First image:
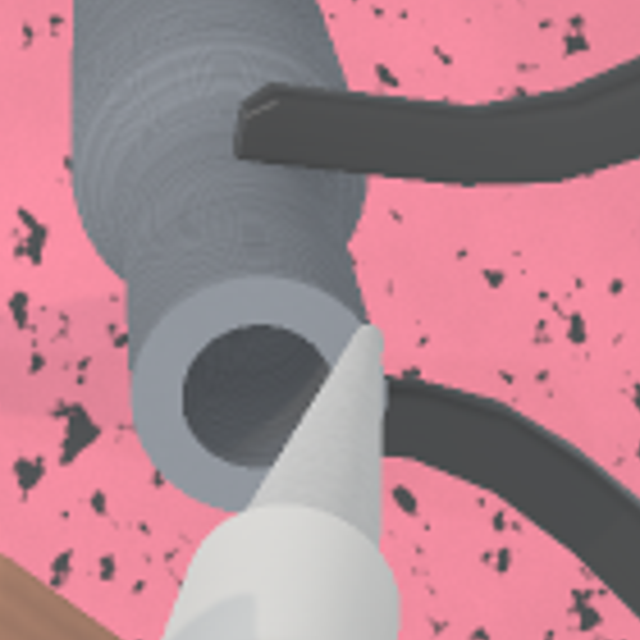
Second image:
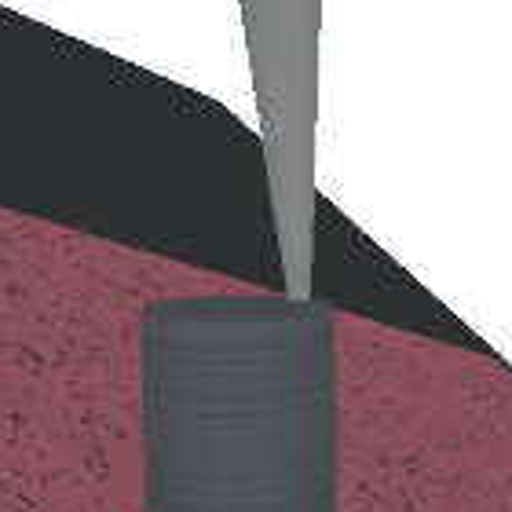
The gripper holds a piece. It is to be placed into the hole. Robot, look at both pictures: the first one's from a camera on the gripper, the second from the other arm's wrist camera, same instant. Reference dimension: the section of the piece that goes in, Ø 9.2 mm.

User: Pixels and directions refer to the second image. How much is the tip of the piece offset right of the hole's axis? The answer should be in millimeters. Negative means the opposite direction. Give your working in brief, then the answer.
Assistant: Tip at (299, 300), hole at (237, 307)
Gap along the axis ≈ 1.5 mm
Pushed straight in, it lands at (299, 318)
Its miss has a component of 61.6 px right
Scale that way ≈ 11.47 px/mm
Offset = 61.6 / 11.47 = 5.4 mm
So: 5.4
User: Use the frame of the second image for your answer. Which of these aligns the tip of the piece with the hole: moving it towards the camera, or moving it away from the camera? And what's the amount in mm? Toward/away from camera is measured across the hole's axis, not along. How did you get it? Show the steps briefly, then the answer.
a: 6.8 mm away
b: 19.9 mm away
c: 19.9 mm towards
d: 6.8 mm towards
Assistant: The second image: tip at (299, 300), hole at (237, 307)
The first image: tip at (369, 336), hole at (258, 397)
Let g be the gap along the axis, d the offset away from the second image's camera, and s the offset to the right in the second image
s ≈ 5.4 mm
In the second image it looks 0.5 mm out along the axis: 0.99 g + 0.15 d = 0.5
In the first image it looks 7.9 mm across the axis (right is positive): -0.97 d + 0.24 s = 7.9
Solving: g = 1.5 mm, d = -6.8 mm
So: a
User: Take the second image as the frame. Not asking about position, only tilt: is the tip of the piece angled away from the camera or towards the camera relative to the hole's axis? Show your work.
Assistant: If it were straight, the piece would be seen about 81° from end-on
It's seen about 94° from end-on
Its back end leans 94 - 81 = 13° away from the camera, so its tip points towards the camera
So: towards
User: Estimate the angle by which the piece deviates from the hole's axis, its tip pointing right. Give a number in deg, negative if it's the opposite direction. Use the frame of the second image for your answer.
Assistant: 3
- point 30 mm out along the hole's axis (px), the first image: (294, 607)
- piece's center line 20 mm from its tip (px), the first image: (330, 469)
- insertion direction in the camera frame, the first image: [-0.03, -0.26, 0.96]
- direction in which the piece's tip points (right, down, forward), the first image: [0.19, -0.28, 0.94]
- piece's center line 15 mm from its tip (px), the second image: (288, 127)
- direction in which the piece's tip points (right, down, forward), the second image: [0.07, 0.99, -0.12]
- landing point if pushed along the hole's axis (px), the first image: (366, 328)
